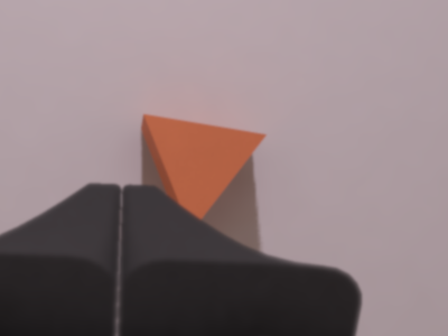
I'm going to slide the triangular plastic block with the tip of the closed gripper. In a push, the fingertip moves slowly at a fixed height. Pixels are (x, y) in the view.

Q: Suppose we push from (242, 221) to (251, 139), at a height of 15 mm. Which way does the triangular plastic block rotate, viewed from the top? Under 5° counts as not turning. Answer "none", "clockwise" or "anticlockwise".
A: anticlockwise

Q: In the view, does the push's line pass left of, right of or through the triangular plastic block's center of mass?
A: Right of it

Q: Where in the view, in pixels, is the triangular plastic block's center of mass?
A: (196, 164)

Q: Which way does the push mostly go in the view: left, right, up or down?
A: up
